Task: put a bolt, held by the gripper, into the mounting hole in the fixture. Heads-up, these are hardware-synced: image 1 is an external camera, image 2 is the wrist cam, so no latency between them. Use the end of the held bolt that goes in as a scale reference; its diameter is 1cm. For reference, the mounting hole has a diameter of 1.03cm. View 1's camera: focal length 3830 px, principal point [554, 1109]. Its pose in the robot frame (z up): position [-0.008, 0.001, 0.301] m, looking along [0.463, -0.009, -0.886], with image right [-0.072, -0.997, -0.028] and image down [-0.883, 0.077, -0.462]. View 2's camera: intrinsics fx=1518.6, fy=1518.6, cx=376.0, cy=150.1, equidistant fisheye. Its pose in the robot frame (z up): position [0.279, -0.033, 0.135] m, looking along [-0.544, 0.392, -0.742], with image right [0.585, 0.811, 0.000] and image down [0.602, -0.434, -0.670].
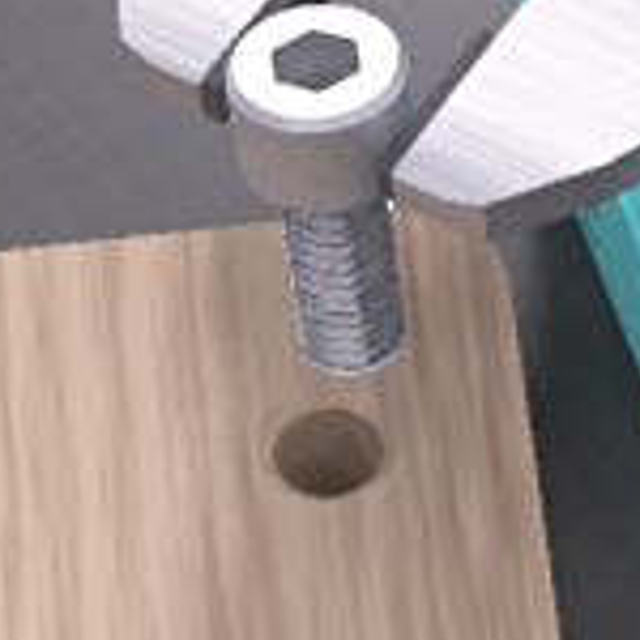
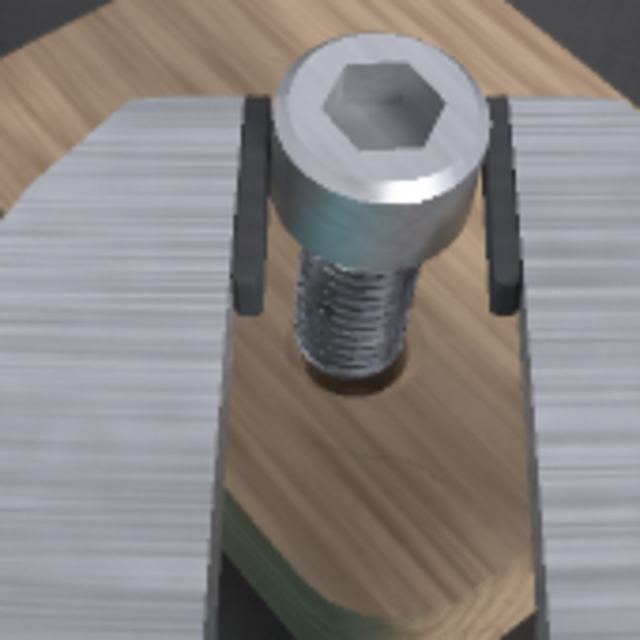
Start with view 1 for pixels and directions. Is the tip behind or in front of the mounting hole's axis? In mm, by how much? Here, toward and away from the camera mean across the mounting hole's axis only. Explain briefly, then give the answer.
View 1: tip at [353, 341], mounting hole at [327, 442]
View 2: tip at [349, 331], mounting hole at [354, 343]
Let g be the gap along the axis, d the offset away from view 1's camera, and s the offset to the right in view 1
s ≈ 3.5 mm
In view 1 it looks 8.6 mm out along the axis: 0.61 g + 0.79 d - 0.01 s = 8.6
In view 2 it looks 1.0 mm out along the axis: 0.57 g - 0.65 d - 0.5 s = 1.0
Solving: g = 9.2 mm, d = 3.8 mm
Answer: 3.8 mm behind

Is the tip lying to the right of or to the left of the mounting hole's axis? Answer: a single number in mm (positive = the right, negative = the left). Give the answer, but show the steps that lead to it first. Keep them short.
Tip at [353, 341], mounting hole at [327, 442]
Gap along the axis ≈ 9.2 mm
Pushed straight in, it lands at [361, 404]
Its miss has a component of 38.0 px to the right
Scale that way ≈ 10.83 px/mm
Offset = 38.0 / 10.83 = 3.5 mm
Answer: +3.5

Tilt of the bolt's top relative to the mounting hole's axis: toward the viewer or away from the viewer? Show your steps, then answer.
If it were straight, the bolt would be seen about 39° from end-on
It's seen about 47° from end-on
Its top leans 47 - 39 = 8° away from the viewer, so its tip points toward the viewer
Answer: away

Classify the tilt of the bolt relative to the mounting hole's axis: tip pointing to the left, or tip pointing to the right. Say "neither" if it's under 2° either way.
neither
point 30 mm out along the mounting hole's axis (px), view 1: [299, 224]
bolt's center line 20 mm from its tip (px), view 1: [330, 170]
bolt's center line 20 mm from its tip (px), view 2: [369, 202]
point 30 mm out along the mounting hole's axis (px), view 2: [350, 126]
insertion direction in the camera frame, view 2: [0.00, 0.67, 0.74]
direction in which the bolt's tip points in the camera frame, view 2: [-0.09, 0.60, 0.80]
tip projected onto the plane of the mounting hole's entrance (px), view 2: [350, 389]

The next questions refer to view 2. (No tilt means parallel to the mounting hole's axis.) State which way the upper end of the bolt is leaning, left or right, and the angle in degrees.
Right, 5 degrees

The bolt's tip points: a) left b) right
a

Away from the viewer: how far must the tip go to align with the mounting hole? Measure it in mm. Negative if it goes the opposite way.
+5.2

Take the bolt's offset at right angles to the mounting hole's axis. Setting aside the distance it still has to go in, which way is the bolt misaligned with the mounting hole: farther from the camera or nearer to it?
Nearer
